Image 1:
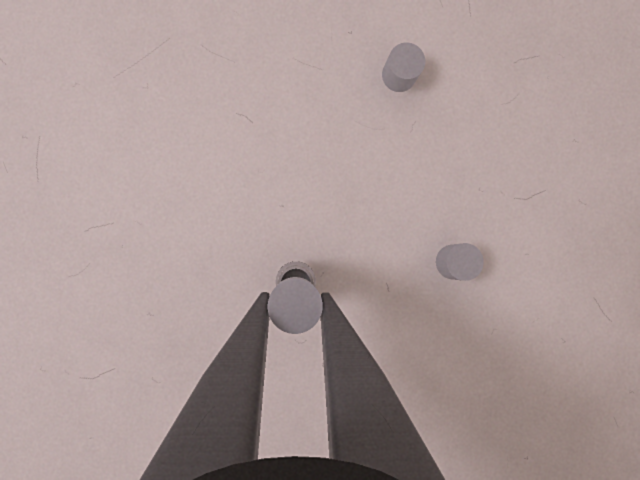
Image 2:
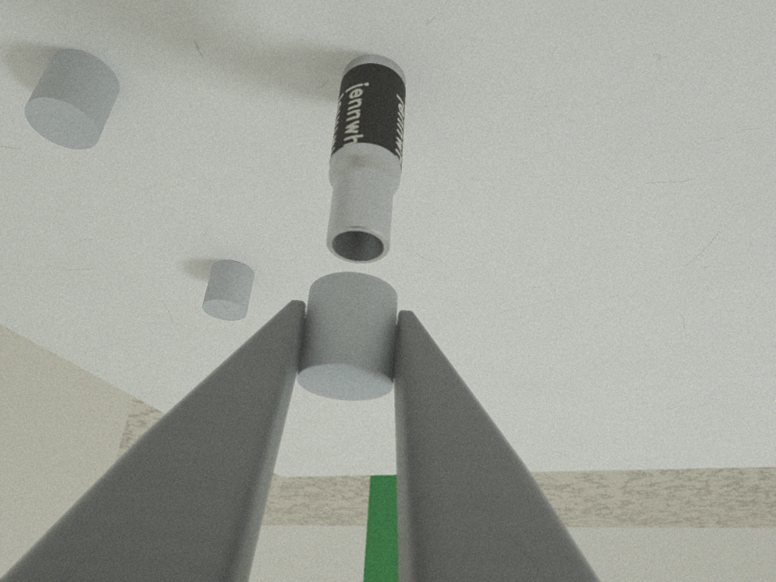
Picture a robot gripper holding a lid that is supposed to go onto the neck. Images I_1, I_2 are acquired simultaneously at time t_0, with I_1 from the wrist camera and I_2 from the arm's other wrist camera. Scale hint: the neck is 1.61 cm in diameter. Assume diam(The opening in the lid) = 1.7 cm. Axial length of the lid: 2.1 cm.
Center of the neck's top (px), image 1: (295, 283)
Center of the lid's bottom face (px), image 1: (295, 301)
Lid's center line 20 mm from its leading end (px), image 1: (295, 306)
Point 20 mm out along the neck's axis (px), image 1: (295, 285)
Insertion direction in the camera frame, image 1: [-0.06, 0.04, 1.00]
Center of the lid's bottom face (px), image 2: (353, 295)
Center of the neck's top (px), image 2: (357, 246)
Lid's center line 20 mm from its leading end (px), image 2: (345, 377)
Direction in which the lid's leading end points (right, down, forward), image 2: [0.05, -0.86, 0.51]
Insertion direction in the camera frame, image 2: [0.05, -0.86, 0.51]
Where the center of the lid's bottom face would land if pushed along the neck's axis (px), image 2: (359, 231)
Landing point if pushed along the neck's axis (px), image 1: (295, 298)

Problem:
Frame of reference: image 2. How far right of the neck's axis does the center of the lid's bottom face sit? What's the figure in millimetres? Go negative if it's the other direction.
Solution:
0.1

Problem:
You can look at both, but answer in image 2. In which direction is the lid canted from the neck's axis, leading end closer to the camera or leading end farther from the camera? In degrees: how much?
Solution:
0°

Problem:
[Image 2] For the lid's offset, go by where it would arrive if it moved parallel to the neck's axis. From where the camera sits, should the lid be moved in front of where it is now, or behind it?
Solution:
behind

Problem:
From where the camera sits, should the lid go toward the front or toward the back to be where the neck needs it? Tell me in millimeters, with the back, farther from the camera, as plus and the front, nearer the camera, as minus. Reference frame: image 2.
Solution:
+6.5 mm
